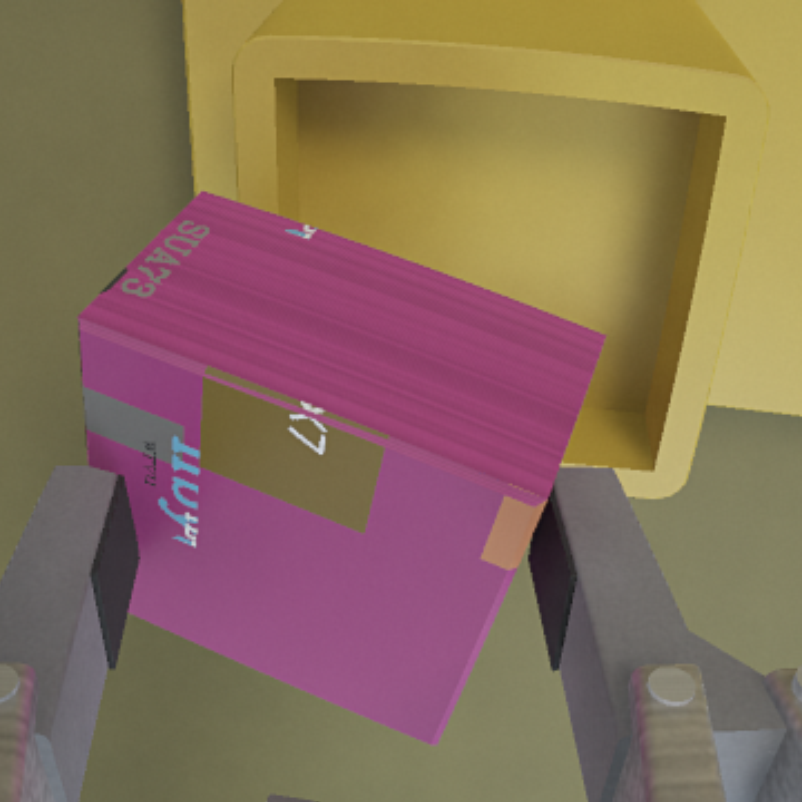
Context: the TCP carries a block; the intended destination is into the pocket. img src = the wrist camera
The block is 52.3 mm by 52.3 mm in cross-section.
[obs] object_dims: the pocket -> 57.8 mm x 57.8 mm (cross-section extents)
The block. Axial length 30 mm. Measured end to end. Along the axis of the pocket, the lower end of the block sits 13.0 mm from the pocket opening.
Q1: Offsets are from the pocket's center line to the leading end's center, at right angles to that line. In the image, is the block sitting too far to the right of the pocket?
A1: No
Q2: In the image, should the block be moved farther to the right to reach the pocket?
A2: Yes
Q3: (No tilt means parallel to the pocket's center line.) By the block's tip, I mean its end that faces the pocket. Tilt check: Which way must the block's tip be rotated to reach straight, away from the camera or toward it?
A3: The tip must be rotated 8° away from the camera.
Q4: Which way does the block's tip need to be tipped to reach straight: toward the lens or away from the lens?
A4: Away from the lens, by 8°.
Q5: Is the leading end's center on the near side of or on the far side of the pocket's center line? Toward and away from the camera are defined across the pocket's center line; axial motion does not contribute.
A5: Far side
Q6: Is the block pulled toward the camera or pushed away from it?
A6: pushed
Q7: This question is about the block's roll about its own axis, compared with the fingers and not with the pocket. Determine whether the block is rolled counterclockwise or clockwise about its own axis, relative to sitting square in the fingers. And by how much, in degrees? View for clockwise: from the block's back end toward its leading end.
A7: 8° clockwise
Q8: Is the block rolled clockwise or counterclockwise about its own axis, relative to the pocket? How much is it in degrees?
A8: 10° clockwise
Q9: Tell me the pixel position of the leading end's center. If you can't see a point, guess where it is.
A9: x=367, y=406
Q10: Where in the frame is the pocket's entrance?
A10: x=485, y=288
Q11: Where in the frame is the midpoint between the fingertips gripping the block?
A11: x=334, y=513
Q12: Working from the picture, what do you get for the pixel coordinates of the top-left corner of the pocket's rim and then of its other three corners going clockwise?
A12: x=274, y=77, x=726, y=116, x=653, y=471, x=285, y=437
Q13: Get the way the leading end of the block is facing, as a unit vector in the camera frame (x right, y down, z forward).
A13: [0.38, -0.69, 0.61]
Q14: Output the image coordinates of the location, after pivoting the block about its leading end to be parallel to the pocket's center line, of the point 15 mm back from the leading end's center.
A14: x=353, y=474
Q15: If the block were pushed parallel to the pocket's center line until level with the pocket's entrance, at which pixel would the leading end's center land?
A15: x=378, y=356
